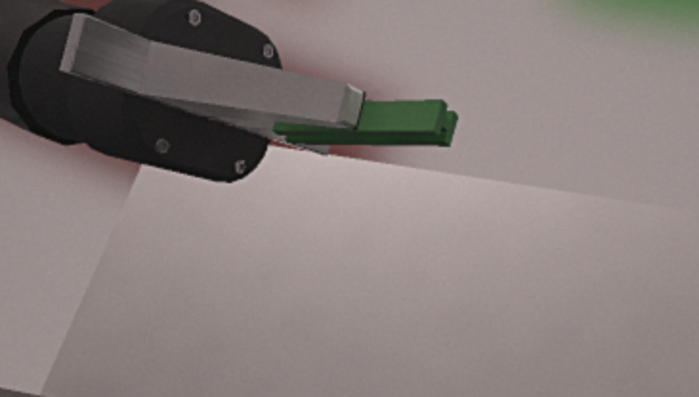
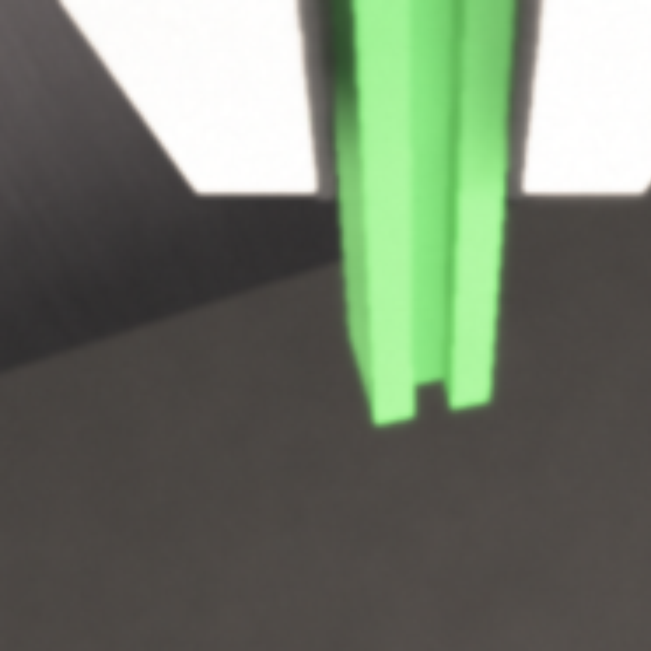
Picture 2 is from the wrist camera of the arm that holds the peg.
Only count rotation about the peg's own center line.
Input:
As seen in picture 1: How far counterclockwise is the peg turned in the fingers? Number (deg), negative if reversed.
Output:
-14.1
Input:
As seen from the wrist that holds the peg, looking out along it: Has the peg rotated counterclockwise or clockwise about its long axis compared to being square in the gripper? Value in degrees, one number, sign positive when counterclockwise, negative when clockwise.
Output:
+14.1
